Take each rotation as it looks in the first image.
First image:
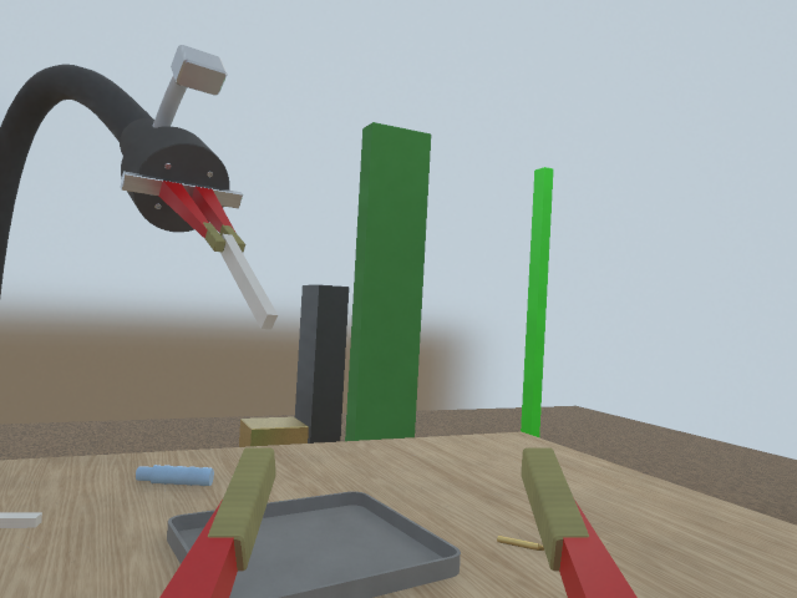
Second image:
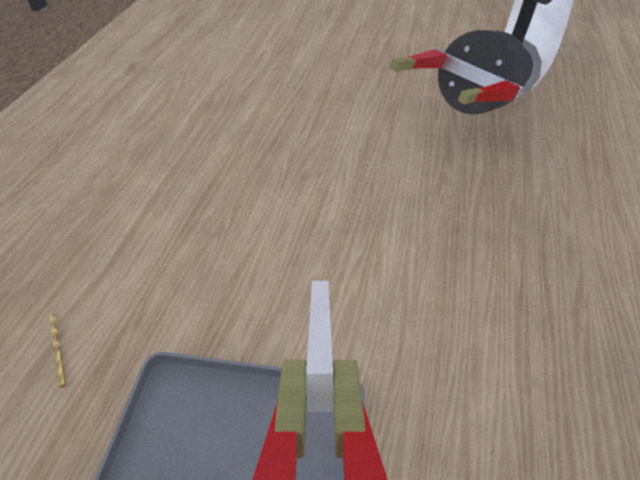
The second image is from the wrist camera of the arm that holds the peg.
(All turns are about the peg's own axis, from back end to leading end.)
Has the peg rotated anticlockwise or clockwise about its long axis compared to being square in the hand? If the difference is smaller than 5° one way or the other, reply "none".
none
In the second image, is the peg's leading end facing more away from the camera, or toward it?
away
